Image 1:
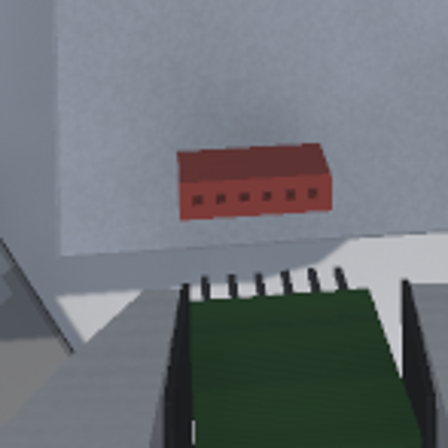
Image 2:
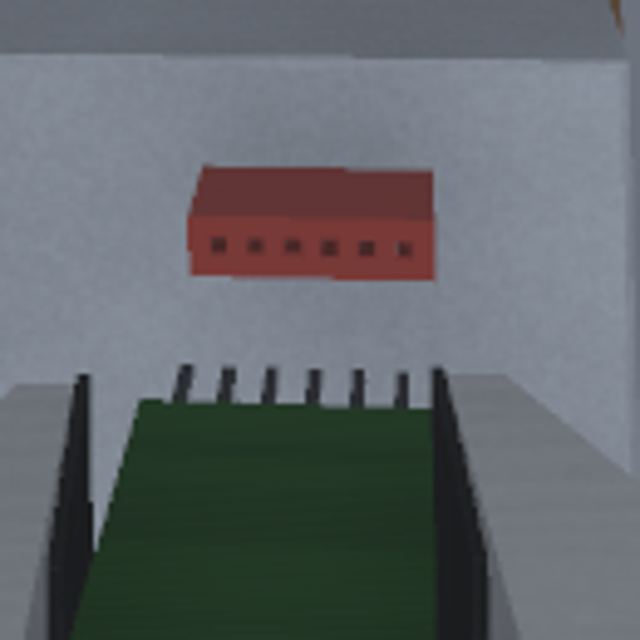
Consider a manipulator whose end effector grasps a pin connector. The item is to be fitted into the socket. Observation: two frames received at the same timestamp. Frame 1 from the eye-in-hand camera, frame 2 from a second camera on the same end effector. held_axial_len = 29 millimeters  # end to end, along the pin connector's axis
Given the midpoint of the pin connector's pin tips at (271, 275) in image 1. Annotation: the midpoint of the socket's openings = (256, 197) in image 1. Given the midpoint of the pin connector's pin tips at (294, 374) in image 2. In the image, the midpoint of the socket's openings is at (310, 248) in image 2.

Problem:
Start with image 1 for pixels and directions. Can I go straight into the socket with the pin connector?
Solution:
Yes. It's lined up and straight, so push it straight in.
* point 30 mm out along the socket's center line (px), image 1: (286, 349)
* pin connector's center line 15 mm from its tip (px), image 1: (289, 365)
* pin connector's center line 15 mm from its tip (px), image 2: (274, 517)
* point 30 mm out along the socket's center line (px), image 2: (277, 491)
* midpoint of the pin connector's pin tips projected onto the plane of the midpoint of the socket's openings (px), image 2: (311, 248)
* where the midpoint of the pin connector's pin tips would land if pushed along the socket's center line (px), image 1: (255, 197)
